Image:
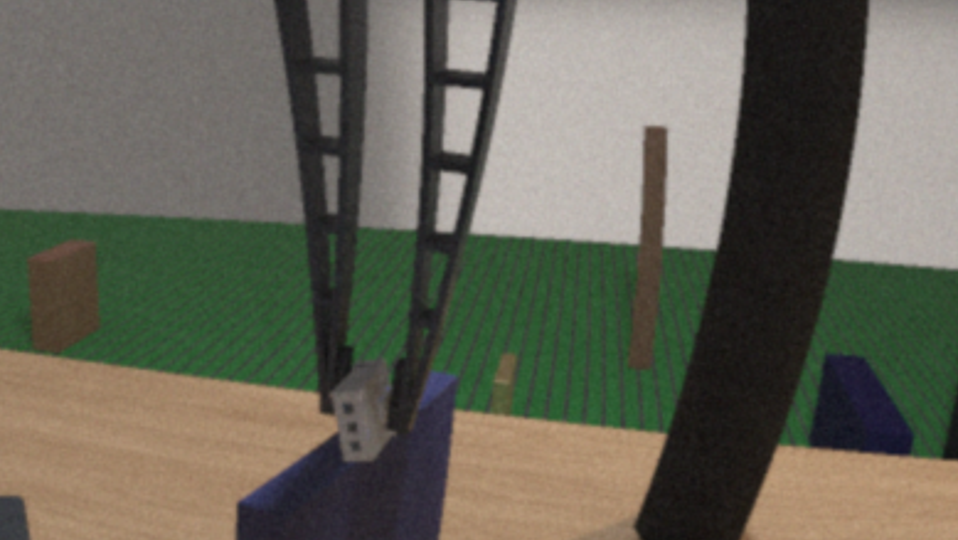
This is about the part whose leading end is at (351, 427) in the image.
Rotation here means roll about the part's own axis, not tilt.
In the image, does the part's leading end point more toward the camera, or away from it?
Toward
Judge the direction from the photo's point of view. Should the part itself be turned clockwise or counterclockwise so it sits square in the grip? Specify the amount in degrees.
19° clockwise
